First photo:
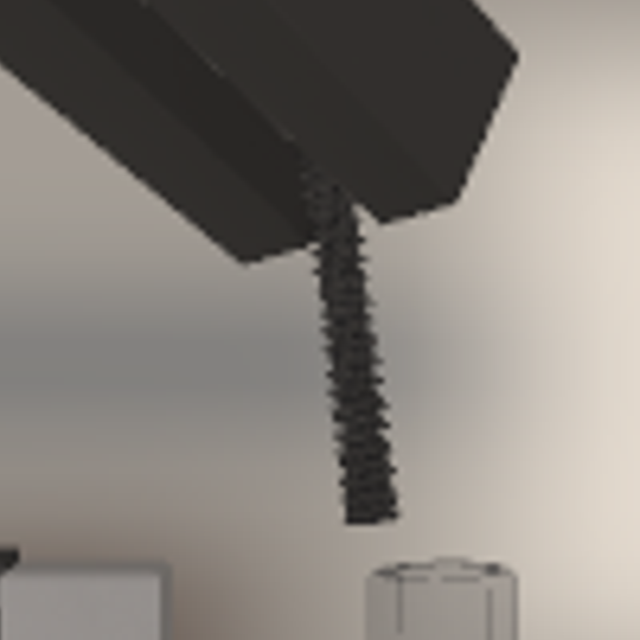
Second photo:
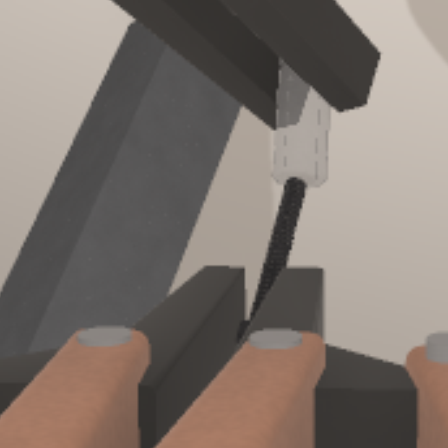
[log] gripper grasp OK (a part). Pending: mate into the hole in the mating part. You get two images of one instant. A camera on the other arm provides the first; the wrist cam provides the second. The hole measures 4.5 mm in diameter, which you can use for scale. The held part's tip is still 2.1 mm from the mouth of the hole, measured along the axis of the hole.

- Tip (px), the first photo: [372, 521]
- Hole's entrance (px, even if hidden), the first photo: [442, 571]
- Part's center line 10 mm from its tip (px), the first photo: [347, 317]
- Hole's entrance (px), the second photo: [299, 180]
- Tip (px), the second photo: [296, 183]
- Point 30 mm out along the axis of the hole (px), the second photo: [287, 398]
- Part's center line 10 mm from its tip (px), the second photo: [280, 245]
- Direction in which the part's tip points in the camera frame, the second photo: [0.15, -0.80, 0.58]
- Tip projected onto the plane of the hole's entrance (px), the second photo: [297, 168]
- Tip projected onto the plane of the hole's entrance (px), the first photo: [373, 563]

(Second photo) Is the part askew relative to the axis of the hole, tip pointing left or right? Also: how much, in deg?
9° right

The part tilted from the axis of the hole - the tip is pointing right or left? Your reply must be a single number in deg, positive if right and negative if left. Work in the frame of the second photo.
9

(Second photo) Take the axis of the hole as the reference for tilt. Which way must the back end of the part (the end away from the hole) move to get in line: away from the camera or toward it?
Away from the camera

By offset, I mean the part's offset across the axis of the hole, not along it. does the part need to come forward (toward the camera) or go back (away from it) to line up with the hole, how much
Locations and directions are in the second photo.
back, 4.5 mm

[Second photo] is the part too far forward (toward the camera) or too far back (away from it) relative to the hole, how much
too far forward, 4.5 mm
